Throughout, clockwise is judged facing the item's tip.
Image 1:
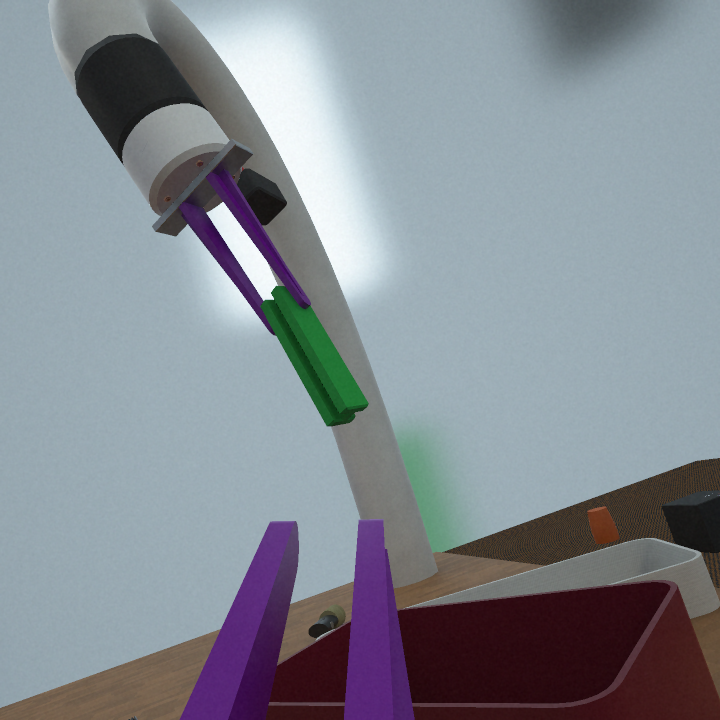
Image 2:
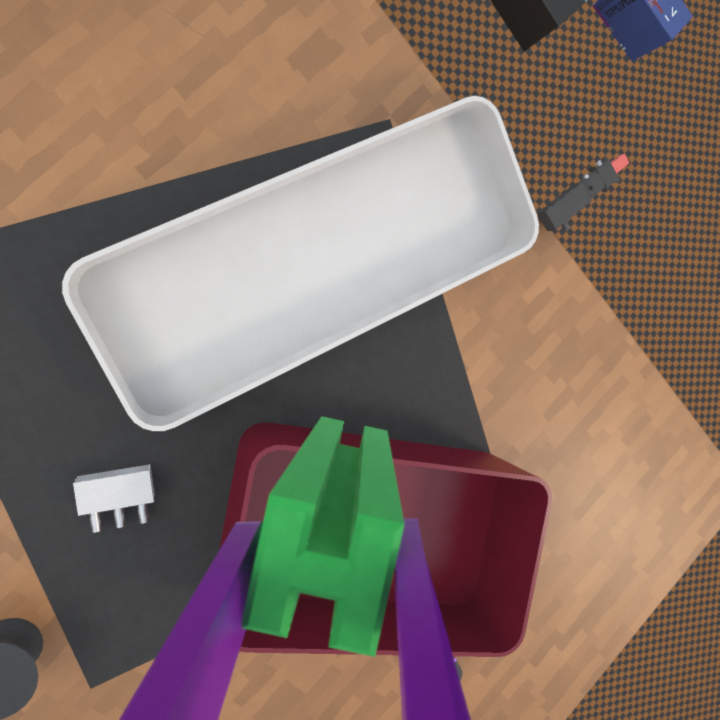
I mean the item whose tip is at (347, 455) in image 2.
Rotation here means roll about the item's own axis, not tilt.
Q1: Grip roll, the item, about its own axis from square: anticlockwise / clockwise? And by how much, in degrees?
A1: 14° anticlockwise
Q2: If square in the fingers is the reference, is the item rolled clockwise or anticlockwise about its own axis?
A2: Anticlockwise
